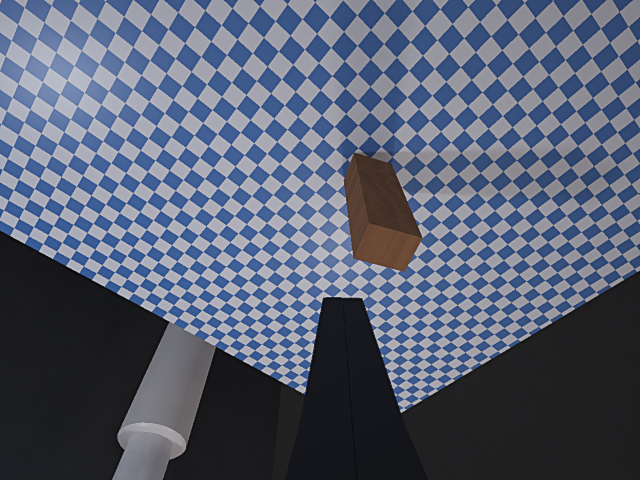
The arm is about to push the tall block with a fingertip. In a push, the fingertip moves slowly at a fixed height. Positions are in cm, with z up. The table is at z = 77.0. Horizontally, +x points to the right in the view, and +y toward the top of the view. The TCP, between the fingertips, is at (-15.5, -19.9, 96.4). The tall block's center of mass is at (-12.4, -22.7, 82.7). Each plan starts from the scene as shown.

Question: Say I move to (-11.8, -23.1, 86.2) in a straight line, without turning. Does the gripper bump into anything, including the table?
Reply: Yes.

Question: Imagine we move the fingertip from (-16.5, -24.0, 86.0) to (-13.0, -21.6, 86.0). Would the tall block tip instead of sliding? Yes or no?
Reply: Yes

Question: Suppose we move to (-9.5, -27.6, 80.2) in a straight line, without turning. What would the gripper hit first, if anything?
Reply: The tall block

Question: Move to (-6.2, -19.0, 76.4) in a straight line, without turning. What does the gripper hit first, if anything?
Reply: The table
